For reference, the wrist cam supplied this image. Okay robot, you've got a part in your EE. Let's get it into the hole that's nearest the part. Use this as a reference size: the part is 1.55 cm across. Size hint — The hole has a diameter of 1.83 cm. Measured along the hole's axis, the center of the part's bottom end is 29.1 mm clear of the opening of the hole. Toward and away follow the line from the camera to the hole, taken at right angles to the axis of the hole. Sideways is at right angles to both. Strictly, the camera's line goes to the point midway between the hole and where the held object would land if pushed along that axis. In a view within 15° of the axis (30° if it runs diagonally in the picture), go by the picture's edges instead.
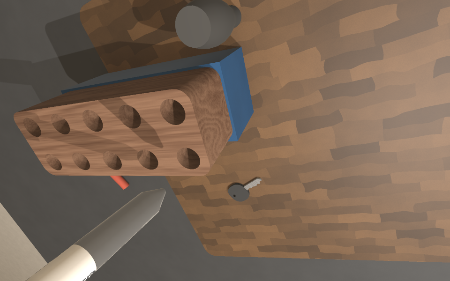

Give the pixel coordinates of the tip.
(163, 190)

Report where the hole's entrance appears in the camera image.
(188, 158)

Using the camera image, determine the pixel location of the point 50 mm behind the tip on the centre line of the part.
(97, 246)

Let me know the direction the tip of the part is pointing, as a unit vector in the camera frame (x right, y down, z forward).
[0.40, -0.34, 0.85]

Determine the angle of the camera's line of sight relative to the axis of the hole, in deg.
43°

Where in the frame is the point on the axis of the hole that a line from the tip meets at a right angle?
(168, 184)

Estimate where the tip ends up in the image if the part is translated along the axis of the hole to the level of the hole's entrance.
(183, 165)

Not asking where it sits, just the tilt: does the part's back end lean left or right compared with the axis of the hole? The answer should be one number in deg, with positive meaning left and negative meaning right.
9

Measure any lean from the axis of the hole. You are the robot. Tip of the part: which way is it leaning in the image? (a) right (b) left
a

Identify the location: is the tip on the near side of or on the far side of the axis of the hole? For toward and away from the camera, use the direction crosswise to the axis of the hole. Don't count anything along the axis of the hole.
far side

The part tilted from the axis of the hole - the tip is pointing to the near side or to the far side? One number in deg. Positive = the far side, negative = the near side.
3
